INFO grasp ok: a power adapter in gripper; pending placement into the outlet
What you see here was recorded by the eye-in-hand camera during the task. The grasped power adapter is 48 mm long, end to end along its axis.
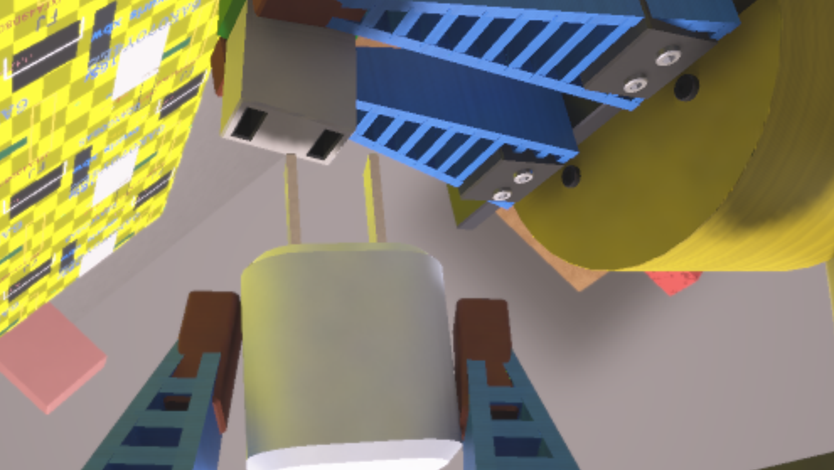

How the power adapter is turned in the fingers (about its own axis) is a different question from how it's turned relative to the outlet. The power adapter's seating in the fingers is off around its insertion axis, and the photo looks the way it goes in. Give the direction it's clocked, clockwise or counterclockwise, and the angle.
clockwise, 9°
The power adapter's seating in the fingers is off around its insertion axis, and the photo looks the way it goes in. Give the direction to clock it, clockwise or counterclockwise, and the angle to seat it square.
counterclockwise, 9°
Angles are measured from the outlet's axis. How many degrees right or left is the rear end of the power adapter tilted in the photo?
5° right.
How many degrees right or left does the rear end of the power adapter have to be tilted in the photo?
5° left.
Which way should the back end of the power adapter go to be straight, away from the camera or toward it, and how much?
Toward the camera, 4 degrees.
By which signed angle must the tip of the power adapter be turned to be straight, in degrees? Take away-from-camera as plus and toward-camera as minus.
+4°
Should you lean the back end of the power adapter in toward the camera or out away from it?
toward
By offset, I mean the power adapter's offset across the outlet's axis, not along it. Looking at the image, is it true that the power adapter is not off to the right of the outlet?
No
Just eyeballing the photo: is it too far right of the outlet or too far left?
It's too far right.
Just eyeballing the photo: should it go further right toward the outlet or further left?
It should go further left.
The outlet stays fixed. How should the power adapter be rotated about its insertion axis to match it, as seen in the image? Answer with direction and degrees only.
clockwise 18 degrees
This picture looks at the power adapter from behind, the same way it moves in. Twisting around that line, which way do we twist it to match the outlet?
Clockwise.
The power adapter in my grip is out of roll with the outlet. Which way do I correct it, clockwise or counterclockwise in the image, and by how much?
Clockwise, by 18°.
